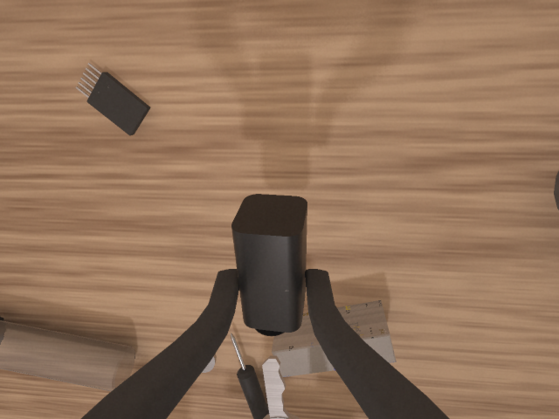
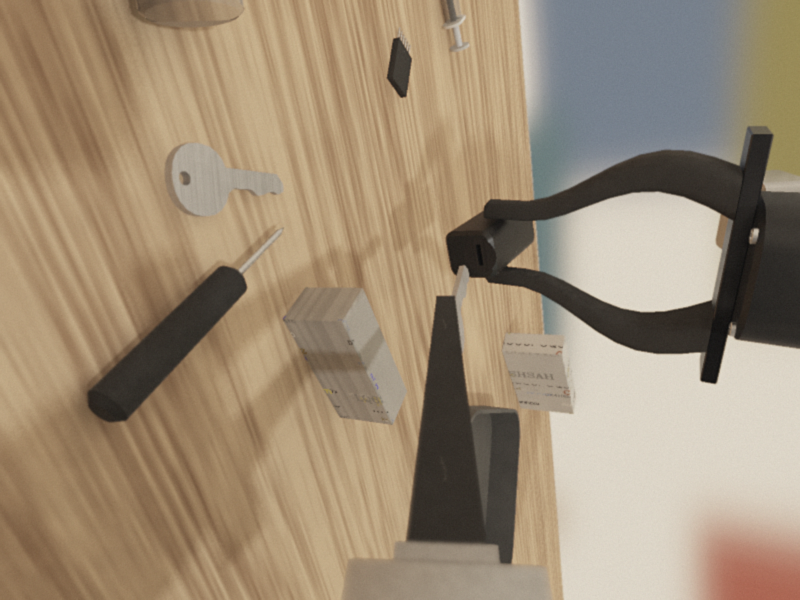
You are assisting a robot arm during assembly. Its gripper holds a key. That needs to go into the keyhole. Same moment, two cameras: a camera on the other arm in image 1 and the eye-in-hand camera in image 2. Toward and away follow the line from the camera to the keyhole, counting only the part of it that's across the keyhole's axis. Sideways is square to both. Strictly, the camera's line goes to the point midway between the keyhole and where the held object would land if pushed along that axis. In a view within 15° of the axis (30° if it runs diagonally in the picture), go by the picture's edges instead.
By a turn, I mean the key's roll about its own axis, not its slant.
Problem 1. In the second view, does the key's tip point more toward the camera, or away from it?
Away

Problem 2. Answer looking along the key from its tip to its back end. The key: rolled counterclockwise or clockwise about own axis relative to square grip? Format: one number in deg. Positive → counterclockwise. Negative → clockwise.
-14
